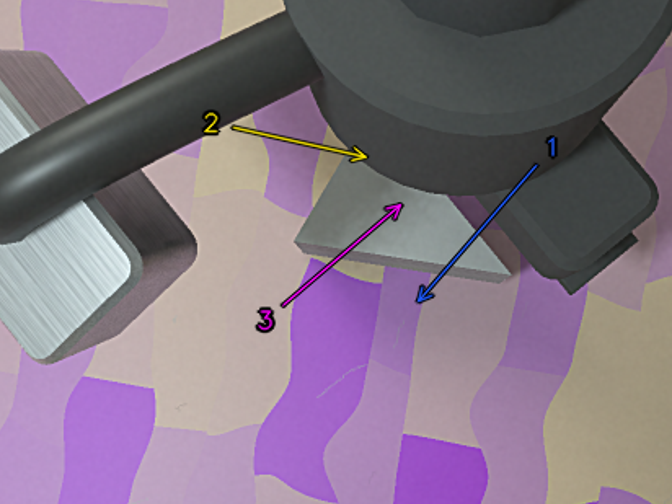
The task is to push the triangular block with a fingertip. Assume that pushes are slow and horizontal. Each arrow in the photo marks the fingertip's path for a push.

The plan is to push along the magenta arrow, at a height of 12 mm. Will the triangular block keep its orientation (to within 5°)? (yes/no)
no
